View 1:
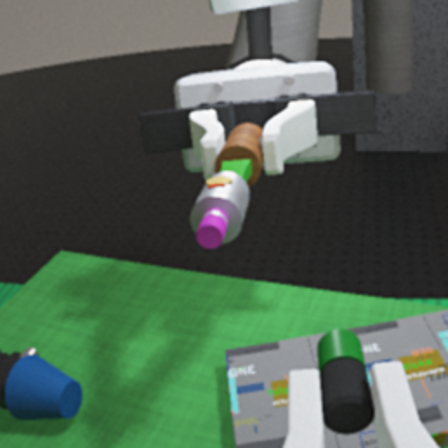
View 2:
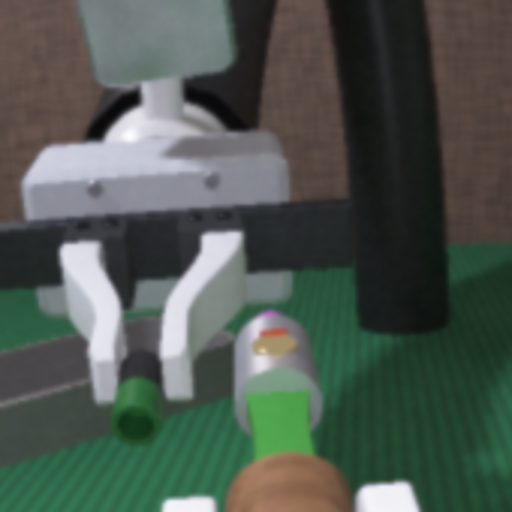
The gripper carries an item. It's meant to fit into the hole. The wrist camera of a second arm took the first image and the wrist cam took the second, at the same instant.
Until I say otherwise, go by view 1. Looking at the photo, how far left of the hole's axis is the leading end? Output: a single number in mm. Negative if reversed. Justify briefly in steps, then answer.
Leading end at [209, 236], hole at [339, 347]
Gap along the axis ≈ 10.6 mm
Pushed straight in, it lands at [202, 256]
Its miss has a component of 143.5 px left
Scale that way ≈ 4.75 px/mm
Offset = 143.5 / 4.75 = 30.2 mm
Answer: 30.2
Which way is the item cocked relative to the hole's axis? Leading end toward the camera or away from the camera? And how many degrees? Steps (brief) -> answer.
Leading end at [209, 236]
50 mm back along its center line: [236, 171]
If it were straight, that would be at [233, 177]
The difference has a component of 6.7 px toward the camera
At about 3.1 px/mm, that's 6.7 / 3.1 = 2.2 mm
Its rear end leans asin(2.2 / 50) = 3° that way, so its leading end points away from the camera
Answer: away, 3°
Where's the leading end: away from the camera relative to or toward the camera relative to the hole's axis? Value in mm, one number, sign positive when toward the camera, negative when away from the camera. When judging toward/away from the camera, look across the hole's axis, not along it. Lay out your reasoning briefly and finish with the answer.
View 1: leading end at [209, 236], hole at [339, 347]
View 2: leading end at [270, 327], hole at [135, 425]
Let g be the gap along the axis, d the offset away from view 1's camera, and s the offset to the right in view 1
s ≈ -30.2 mm
In view 1 it looks 27.7 mm out along the axis: 0.56 g - 0.81 d - 0.19 s = 27.7
In view 2 it looks -19.5 mm out along the axis: 0.53 g + 0.79 d + 0.31 s = -19.5
Solving: g = 10.5 mm, d = -19.9 mm
Answer: 19.9
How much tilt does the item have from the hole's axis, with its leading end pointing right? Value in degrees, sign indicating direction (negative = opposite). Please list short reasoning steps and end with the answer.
Leading end at [209, 236]
50 mm back along its center line: [236, 171]
If it were straight, that would be at [233, 177]
The difference has a component of 2.5 px right
At about 3.19 px/mm, that's 2.5 / 3.19 = 0.8 mm
Its rear end leans asin(0.8 / 50) = 1° that way, so its leading end points left
Answer: -1
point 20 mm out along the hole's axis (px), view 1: [332, 303]
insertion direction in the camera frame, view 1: [0.02, 0.39, -0.92]
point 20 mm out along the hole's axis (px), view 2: [128, 485]
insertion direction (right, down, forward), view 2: [-0.02, -0.40, 0.91]
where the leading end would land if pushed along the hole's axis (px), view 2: [266, 302]
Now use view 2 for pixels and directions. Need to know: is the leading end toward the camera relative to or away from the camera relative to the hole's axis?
toward
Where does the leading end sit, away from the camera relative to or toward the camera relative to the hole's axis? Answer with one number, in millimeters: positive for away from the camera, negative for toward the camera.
-26.6
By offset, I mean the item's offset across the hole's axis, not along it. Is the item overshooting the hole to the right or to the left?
right
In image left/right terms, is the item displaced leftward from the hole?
No
